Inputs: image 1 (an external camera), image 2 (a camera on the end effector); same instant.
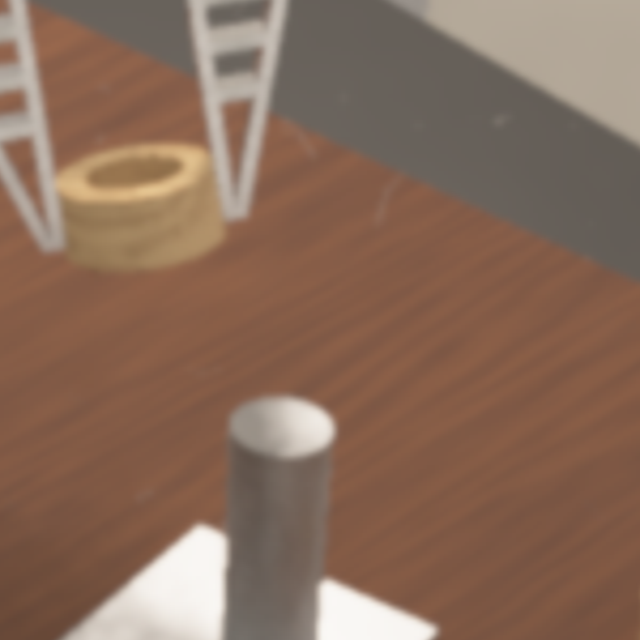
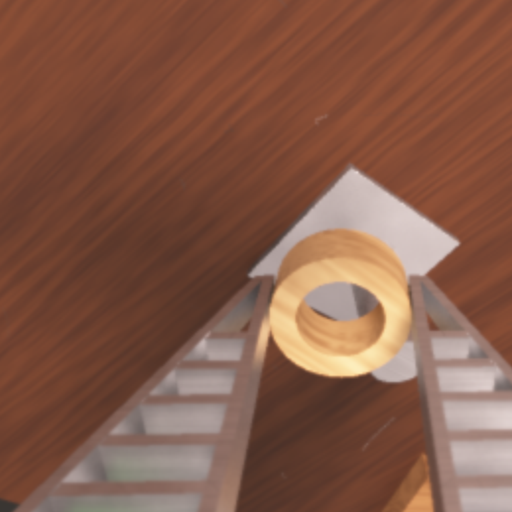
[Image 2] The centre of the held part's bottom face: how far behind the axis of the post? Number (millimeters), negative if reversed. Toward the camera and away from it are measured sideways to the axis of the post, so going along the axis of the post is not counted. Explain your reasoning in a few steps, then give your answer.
Image 2: leading end at (342, 286), post at (400, 362)
Image 1: leading end at (145, 242), post at (280, 426)
Let g be the gap along the axis, d the offset away from image 2's camera, and s the offset to the right in image 2
s ≈ -9.2 mm
In image 2 it looks -18.9 mm out along the axis: 0.78 g + 0.62 d + 0.02 s = -18.9
In image 1 it looks 29.9 mm out along the axis: 0.83 g - 0.51 d + 0.21 s = 29.9
Solving: g = 11.2 mm, d = -44.2 mm
=> -44.2
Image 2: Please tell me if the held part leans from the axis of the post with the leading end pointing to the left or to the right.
right
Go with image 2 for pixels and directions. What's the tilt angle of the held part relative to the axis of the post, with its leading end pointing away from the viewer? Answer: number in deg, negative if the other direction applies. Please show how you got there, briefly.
Leading end at (342, 286)
10 mm back along its center line: (341, 312)
If it were straight, that would be at (349, 320)
The difference has a component of 8.3 px toward the viewer
At about 3.4 px/mm, that's 8.3 / 3.4 = 2.4 mm
Its rear end leans asin(2.4 / 10) = 14° that way, so its leading end points away from the viewer
=> 14
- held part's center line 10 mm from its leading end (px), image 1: (137, 188)
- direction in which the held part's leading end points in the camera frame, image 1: [0.18, 0.96, 0.21]
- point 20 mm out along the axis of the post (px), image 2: (416, 422)
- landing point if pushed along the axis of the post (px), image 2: (335, 253)
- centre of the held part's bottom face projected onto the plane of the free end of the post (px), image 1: (143, 296)
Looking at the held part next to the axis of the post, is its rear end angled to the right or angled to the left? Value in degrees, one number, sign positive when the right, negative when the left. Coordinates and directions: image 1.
-11
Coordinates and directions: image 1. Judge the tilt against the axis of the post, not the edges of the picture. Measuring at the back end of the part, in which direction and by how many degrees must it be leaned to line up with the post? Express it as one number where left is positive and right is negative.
-11°
